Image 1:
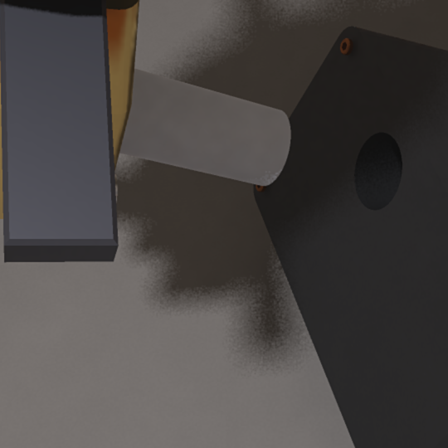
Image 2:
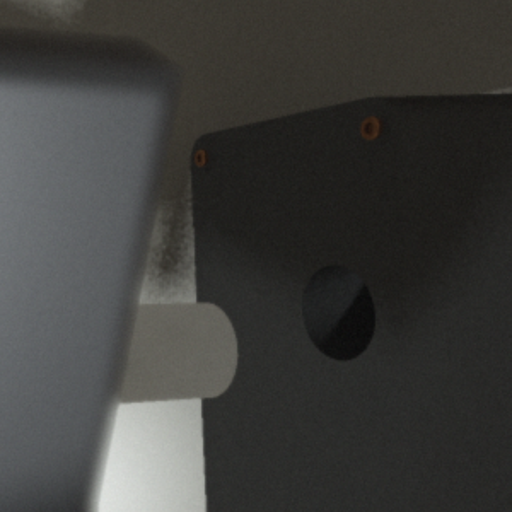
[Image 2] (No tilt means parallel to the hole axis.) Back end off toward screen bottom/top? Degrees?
Toward screen top, 5°
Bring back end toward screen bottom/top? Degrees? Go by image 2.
Toward screen bottom, 5°
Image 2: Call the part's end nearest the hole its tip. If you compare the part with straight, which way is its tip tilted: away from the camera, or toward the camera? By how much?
Away from the camera, 3 degrees
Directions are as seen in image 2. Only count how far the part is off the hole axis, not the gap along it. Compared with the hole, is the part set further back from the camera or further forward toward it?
Further forward
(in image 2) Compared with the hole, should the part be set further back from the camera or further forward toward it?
Further back
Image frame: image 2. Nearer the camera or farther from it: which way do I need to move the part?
Farther from it.
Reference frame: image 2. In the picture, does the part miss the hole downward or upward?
It misses downward in the picture.
